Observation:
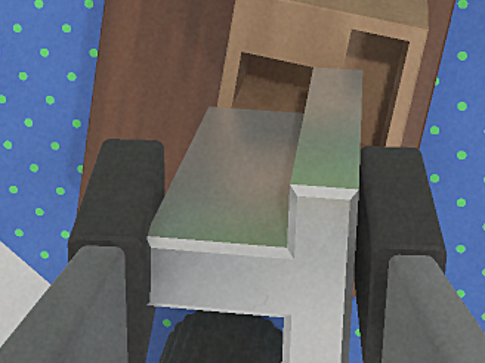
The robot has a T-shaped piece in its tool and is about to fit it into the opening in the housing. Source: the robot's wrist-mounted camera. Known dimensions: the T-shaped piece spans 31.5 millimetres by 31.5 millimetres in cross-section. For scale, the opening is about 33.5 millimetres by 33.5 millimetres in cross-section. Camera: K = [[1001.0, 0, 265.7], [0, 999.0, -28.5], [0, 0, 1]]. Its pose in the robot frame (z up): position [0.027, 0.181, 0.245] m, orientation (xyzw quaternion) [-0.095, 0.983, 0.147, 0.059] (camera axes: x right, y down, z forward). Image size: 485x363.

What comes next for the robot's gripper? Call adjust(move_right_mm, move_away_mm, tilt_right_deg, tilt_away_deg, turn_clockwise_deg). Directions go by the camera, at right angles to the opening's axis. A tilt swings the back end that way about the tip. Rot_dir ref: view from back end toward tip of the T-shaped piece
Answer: adjust(4.1, -8.9, -1, 6, 8)

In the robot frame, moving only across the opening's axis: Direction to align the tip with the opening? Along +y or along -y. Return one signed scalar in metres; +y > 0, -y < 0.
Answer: -0.0086

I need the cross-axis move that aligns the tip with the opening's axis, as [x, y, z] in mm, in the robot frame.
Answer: [-4.6, -8.6, 0.0]

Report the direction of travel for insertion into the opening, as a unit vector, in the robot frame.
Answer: [0.00, 0.00, -1.00]

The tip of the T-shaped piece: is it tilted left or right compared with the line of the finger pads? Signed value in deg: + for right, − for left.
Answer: 5
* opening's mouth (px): (313, 97)
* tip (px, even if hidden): (283, 135)
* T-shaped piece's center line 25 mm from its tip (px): (271, 183)
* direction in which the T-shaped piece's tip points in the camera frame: [0.10, -0.19, 0.98]
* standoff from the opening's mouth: 0.0032 m
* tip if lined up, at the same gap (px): (312, 103)
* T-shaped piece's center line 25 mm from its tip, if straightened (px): (266, 193)
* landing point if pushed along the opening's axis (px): (285, 129)
